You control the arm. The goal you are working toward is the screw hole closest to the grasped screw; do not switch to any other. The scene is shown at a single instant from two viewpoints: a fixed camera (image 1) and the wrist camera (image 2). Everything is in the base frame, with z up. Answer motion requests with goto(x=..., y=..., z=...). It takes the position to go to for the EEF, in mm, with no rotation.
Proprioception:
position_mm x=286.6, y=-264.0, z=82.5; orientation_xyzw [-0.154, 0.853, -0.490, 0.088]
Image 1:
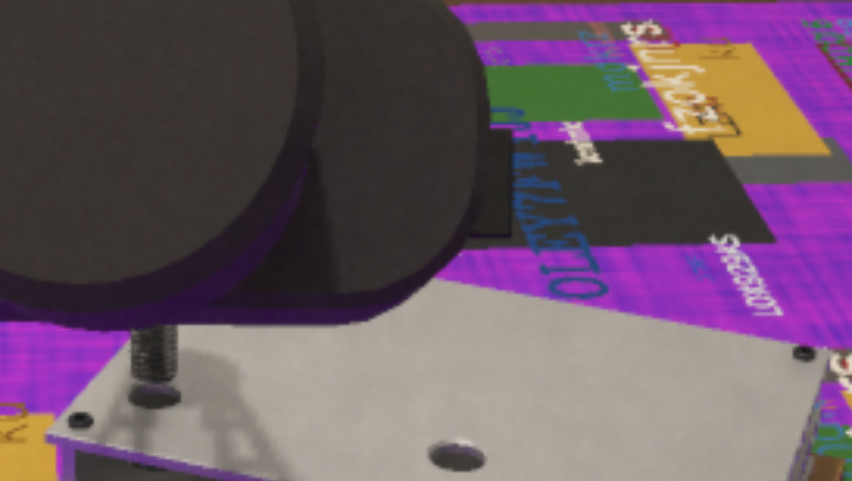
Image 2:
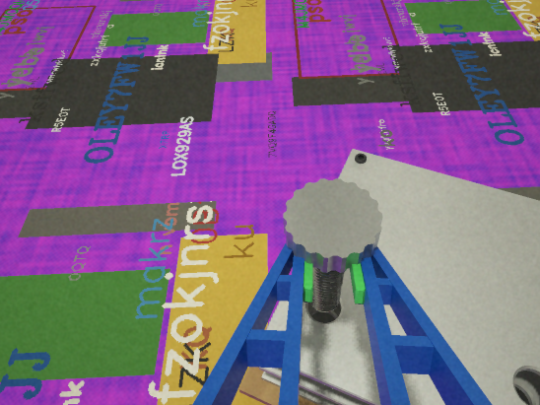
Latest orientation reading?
[-0.154, 0.853, -0.490, 0.088]
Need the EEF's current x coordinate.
286.6 mm
